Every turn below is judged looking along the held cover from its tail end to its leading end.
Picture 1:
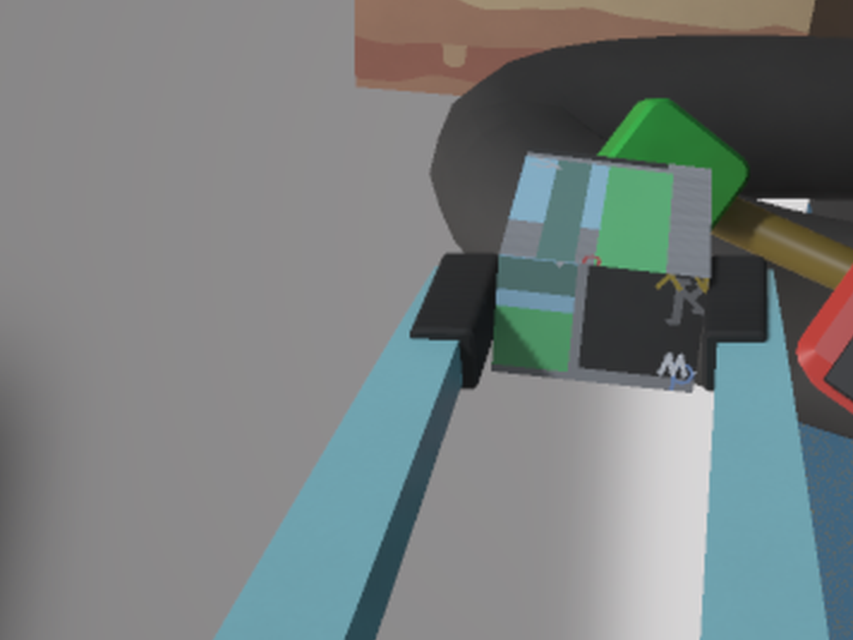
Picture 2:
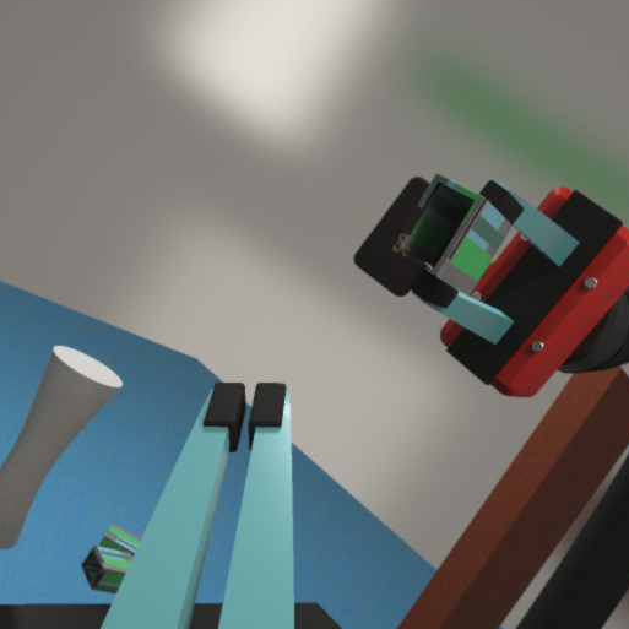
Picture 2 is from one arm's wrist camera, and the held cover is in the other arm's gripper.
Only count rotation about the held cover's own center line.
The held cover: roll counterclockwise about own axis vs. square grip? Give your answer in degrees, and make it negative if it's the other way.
-8
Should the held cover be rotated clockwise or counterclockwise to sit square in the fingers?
counterclockwise
